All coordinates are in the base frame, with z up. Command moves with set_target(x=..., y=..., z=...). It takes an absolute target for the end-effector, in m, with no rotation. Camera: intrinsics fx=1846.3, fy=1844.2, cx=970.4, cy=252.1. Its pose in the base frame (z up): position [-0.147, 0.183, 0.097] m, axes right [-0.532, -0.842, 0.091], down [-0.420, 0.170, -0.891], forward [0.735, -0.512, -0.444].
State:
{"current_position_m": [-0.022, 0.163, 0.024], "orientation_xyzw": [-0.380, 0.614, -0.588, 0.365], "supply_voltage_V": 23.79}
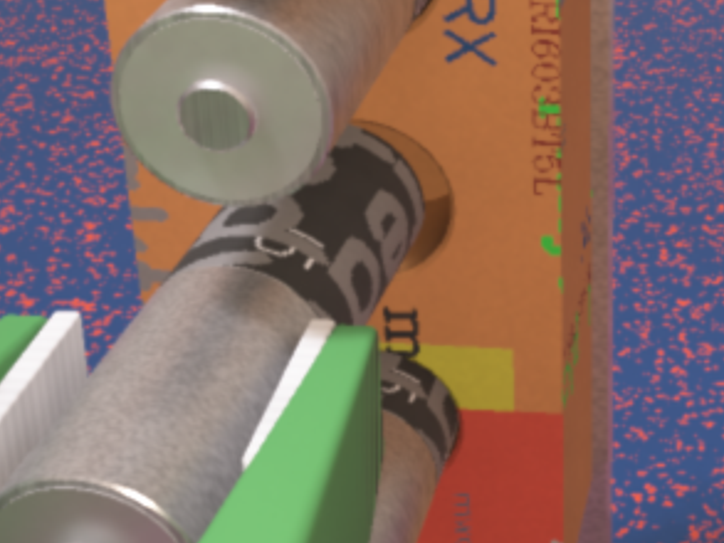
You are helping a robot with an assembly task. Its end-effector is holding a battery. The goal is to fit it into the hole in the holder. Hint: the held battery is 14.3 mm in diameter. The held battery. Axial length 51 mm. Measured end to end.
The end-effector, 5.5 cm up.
set_target(x=-0.022, y=0.163, z=0.079)
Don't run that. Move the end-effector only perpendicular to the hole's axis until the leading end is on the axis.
set_target(x=-0.023, y=0.162, z=0.022)
